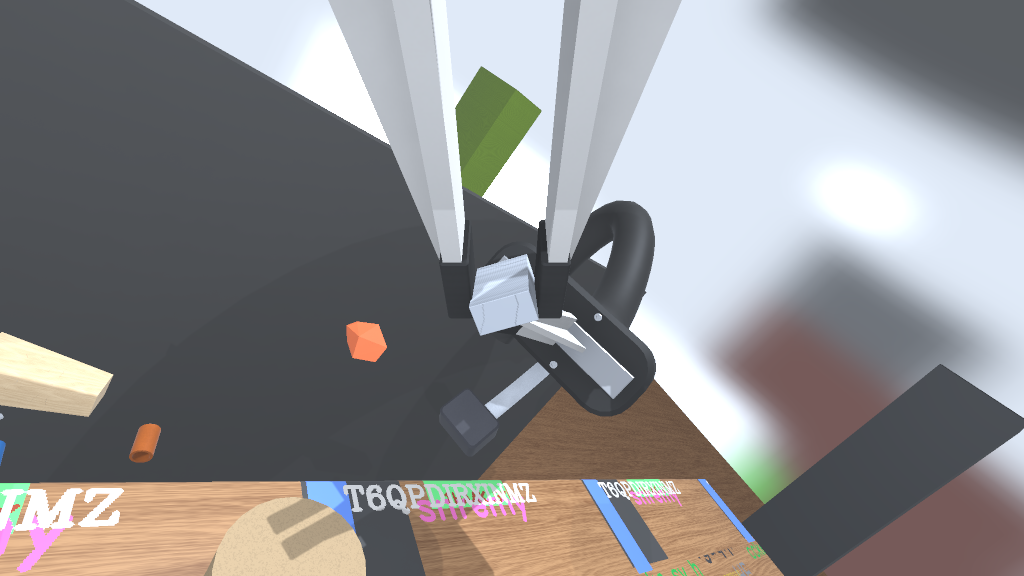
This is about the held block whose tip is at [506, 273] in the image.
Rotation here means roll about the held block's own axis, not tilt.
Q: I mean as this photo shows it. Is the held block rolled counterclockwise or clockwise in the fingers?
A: counterclockwise

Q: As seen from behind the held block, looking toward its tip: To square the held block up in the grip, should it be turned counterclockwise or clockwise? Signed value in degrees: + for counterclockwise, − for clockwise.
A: -18

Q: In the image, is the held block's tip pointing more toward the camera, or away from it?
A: away

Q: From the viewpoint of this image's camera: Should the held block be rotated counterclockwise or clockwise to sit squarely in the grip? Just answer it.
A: clockwise
